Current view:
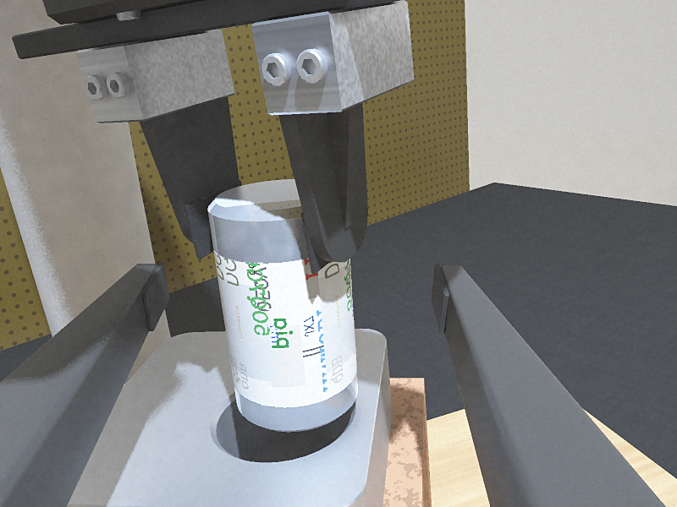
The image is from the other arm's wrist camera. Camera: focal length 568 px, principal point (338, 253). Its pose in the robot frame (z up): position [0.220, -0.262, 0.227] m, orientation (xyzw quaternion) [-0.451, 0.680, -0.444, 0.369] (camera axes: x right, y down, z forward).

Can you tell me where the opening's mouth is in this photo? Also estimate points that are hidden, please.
(283, 412)
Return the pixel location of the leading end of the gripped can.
(298, 397)
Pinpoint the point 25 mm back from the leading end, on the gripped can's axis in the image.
(290, 321)
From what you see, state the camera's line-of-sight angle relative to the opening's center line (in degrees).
56
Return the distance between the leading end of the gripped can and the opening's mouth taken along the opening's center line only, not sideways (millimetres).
2.8
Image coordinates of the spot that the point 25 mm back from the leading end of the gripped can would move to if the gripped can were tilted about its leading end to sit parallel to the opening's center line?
(286, 320)
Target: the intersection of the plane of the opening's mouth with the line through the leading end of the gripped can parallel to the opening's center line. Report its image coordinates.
(299, 405)
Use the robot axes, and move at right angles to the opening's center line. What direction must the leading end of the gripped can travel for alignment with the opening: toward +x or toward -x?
-x
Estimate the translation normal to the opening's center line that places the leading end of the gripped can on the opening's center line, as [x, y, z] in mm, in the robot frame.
[-1.1, 5.1, 0.0]
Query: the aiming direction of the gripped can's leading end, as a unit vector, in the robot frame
[0.02, 0.03, -1.00]
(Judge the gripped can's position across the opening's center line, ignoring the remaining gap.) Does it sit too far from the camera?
Yes.
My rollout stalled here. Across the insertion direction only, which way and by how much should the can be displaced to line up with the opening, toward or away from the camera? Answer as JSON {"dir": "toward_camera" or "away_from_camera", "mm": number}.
{"dir": "toward_camera", "mm": 1.9}
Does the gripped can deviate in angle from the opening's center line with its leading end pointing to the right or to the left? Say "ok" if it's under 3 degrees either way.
ok
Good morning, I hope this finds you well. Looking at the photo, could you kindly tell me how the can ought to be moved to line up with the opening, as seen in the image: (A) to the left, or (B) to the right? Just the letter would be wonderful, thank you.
A
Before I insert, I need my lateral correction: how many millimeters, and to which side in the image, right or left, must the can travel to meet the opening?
4.9 mm, left
